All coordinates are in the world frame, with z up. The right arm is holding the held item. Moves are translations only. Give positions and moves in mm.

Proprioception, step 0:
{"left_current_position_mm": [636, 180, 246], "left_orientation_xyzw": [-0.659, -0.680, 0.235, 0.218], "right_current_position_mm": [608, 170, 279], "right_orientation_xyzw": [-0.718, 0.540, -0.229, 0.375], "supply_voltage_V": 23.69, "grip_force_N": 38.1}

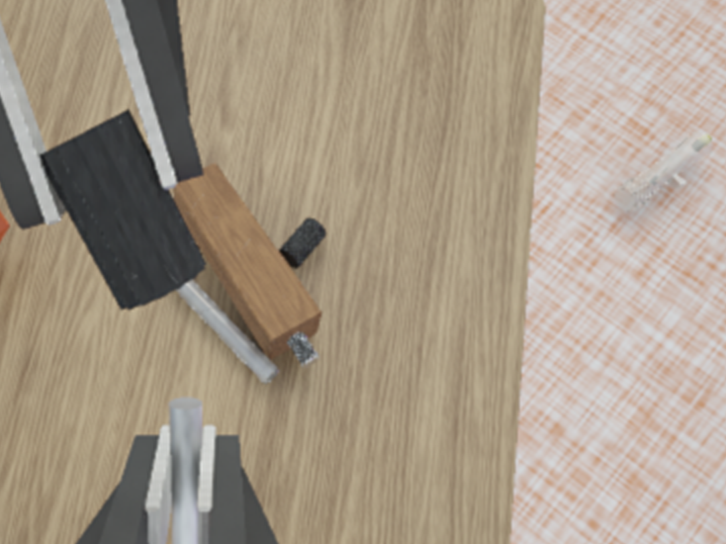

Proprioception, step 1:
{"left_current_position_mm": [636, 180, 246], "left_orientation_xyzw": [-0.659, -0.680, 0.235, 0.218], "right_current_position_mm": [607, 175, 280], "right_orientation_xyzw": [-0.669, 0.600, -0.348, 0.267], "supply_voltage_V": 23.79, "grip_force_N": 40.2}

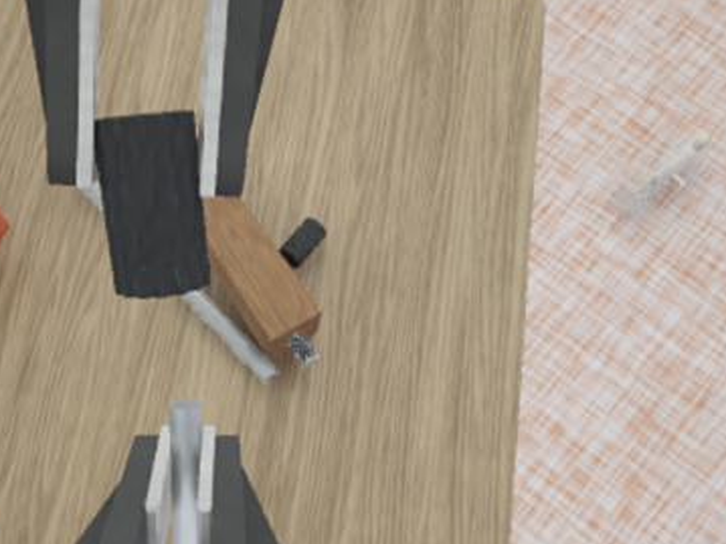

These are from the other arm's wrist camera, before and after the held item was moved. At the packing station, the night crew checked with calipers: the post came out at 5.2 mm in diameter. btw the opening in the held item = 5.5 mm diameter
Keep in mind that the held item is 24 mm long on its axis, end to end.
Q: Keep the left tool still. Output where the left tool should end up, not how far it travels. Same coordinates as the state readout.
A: [636, 180, 246]
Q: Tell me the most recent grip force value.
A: 40.2 N
